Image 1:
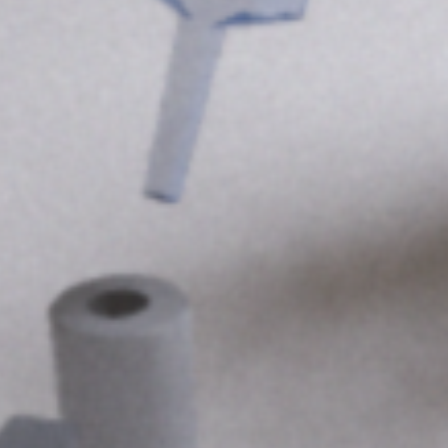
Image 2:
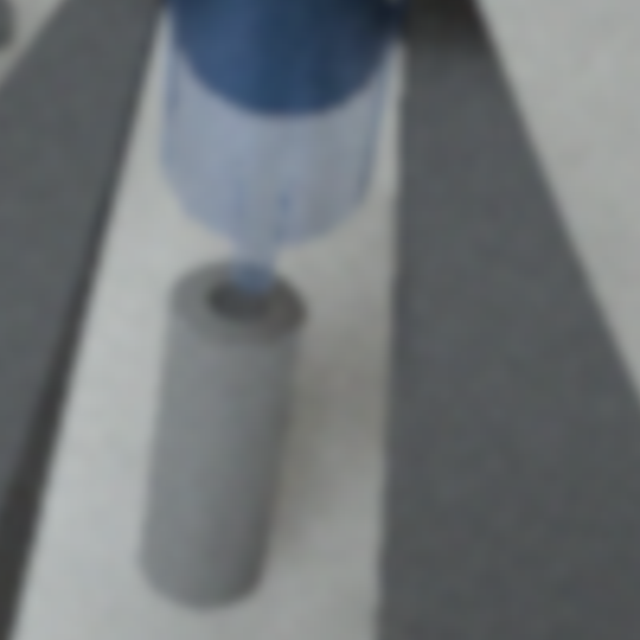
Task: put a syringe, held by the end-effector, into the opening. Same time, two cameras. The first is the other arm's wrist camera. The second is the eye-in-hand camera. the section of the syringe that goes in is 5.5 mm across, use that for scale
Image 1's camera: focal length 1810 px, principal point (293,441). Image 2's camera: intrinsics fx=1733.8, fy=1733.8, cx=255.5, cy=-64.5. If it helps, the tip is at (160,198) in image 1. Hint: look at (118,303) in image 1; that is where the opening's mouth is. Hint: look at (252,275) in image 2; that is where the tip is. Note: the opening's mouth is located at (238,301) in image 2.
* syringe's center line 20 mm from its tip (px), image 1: (201,26)
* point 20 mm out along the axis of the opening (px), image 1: (104,140)
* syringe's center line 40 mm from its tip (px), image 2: (279,56)
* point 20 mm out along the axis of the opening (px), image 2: (257,162)
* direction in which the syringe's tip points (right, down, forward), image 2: [-0.06, 0.67, 0.74]
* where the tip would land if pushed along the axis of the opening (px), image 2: (242,347)
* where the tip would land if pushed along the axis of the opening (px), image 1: (166,278)

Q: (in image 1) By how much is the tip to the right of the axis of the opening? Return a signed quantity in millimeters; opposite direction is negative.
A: 5.9

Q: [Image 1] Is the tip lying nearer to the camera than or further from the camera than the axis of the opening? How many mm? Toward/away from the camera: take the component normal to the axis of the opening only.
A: further, 5.6 mm

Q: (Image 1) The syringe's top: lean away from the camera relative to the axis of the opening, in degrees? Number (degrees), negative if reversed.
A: 12

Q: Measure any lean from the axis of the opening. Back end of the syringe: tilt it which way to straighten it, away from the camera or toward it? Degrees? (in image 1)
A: Toward the camera, 12°

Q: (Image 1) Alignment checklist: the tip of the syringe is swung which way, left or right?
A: left

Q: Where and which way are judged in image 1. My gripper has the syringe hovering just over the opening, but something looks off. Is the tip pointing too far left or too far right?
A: Too far left.

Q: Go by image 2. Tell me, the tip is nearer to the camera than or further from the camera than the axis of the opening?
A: nearer

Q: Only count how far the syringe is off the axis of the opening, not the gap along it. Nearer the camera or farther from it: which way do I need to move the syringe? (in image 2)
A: Farther from it.
